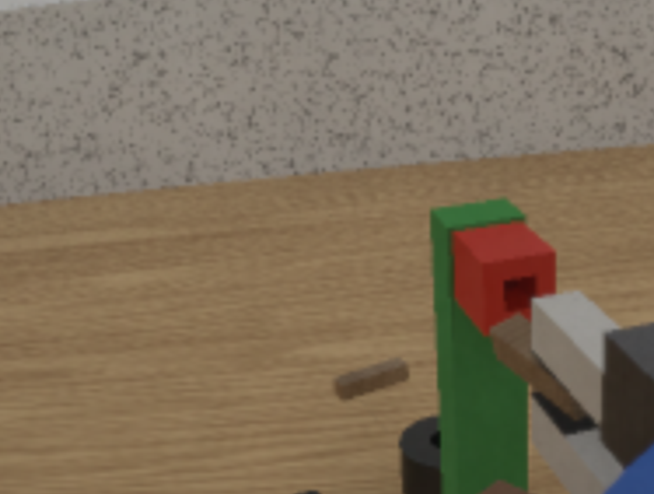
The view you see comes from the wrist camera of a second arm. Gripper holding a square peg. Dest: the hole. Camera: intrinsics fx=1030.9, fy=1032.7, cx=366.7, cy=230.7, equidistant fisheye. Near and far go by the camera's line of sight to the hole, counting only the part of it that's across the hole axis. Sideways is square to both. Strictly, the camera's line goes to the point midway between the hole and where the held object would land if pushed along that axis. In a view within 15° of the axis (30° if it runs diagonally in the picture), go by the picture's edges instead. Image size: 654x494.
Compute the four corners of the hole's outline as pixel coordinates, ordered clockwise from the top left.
(504, 280), (536, 274), (537, 307), (504, 312)

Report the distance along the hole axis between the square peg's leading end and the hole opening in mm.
16 mm

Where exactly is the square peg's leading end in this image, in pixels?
(507, 335)

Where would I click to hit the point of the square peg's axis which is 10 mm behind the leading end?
(530, 352)

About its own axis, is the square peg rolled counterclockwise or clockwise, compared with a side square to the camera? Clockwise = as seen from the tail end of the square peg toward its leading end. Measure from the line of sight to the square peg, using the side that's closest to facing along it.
Clockwise

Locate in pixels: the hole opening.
(520, 293)

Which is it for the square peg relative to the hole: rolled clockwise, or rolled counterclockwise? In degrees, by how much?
Unclear from this view: probably between 7.0° counterclockwise and 36.0° counterclockwise. A closer look or another angle would help.

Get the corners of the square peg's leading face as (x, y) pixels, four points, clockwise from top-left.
(488, 329), (518, 313), (526, 342), (496, 358)

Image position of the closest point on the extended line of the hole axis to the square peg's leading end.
(545, 318)

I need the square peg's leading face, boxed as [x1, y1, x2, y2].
[488, 313, 526, 358]

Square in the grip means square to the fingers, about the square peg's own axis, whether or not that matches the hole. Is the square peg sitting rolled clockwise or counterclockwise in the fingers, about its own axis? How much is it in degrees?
Can't tell exactly from this view: somewhere between 9.0° counterclockwise and 38.0° counterclockwise. A closer look or another angle would help.

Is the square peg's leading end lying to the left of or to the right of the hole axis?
Left

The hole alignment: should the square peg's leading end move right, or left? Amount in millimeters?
9 mm right

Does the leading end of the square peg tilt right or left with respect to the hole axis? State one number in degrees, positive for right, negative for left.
-7.6

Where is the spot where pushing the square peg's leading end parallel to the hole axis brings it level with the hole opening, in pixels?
(485, 309)
